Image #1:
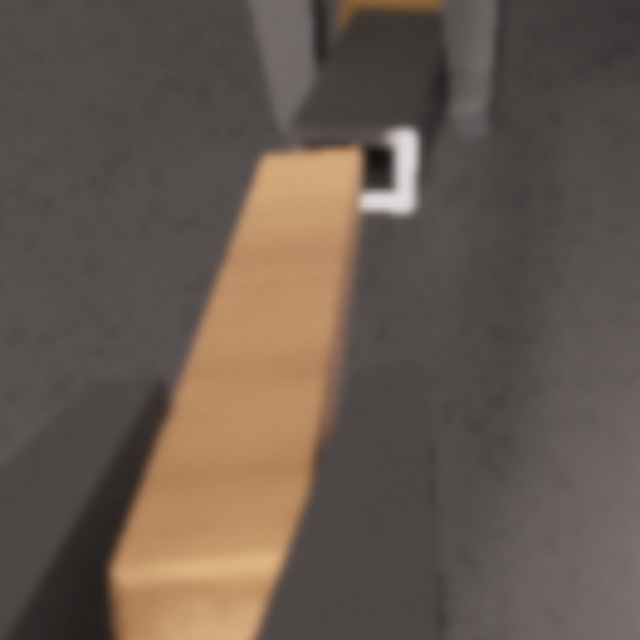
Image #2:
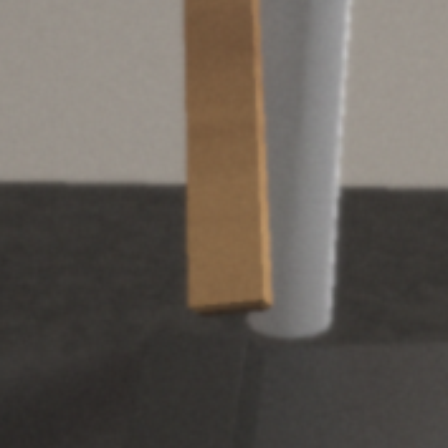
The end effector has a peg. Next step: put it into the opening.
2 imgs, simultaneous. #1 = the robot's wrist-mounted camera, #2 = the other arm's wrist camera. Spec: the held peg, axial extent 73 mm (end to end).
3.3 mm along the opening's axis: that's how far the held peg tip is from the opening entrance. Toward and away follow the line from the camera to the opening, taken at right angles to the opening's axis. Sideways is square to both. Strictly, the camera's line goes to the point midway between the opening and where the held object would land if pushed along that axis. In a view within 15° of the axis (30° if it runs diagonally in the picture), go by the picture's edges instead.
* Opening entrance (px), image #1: (349,168)
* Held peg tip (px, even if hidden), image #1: (314,175)
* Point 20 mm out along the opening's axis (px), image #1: (300,279)
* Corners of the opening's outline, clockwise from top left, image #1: (301,142), (397,145), (397,194), (302,191)
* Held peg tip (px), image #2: (231,311)
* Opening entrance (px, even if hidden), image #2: (207,345)
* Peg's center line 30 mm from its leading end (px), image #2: (223,38)
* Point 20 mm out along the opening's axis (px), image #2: (236,165)
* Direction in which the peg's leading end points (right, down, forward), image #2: [0.09, 0.95, -0.29]
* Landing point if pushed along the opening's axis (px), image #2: (226,343)
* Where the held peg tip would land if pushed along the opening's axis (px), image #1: (322,159)
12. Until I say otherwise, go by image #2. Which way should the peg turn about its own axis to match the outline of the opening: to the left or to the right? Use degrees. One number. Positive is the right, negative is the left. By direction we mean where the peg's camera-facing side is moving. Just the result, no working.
-5
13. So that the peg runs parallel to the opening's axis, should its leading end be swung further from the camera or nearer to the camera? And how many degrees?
Nearer, 6°
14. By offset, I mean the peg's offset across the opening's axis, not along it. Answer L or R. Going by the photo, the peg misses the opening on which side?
R
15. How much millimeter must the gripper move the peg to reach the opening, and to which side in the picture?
1.8 mm to the left
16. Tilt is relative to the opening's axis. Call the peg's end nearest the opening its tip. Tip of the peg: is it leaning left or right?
Right.
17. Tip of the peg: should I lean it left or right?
Left.
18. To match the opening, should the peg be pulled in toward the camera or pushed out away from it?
Pushed out
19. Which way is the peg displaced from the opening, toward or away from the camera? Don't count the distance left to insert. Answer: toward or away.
toward
